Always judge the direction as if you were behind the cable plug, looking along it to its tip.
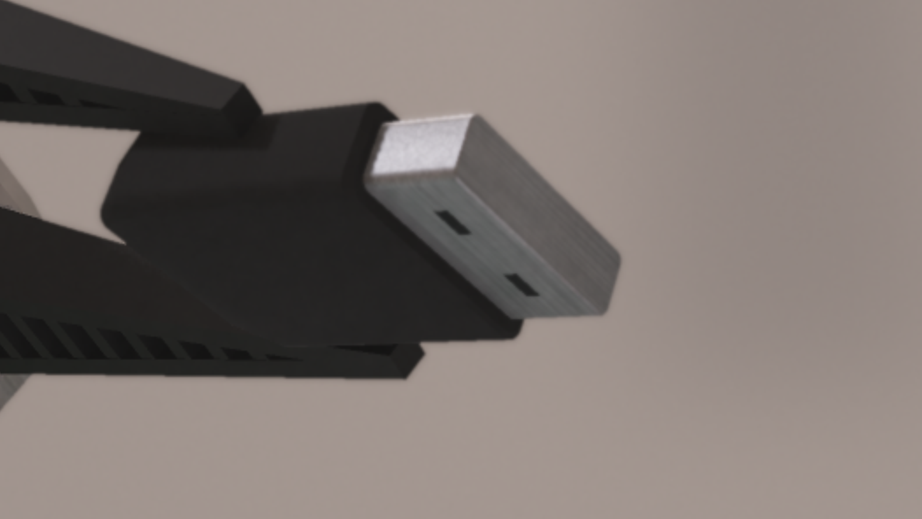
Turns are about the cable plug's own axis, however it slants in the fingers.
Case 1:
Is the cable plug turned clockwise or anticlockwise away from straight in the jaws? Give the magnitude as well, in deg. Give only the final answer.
clockwise, 14°
